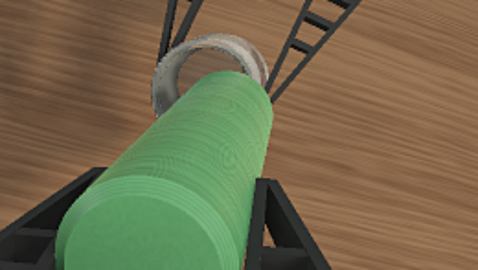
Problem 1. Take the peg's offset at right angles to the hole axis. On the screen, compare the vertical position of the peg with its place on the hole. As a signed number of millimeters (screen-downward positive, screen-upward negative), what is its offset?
+4.8 mm
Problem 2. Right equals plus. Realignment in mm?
-5.8 mm
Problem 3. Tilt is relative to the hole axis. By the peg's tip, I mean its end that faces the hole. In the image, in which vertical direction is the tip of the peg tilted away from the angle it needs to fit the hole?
Up
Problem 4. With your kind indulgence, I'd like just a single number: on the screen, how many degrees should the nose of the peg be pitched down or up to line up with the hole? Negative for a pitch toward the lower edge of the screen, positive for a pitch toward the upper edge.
-5°
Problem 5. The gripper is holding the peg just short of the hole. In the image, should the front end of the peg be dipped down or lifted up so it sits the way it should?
down
